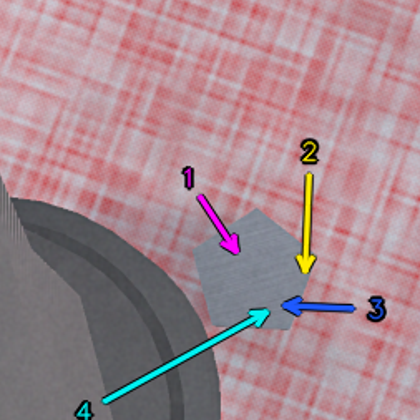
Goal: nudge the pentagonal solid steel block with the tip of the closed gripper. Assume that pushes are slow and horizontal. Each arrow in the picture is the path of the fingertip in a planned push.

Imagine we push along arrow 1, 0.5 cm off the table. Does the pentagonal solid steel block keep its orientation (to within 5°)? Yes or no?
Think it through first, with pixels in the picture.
The push goes from (200, 197) to (235, 250).
In the picture, it goes mostly down.
The center of mass is at (254, 276).
The push's line passes through the center of mass.
Pushing down, through the center of mass, slides it with almost no turn.
Answer: Yes
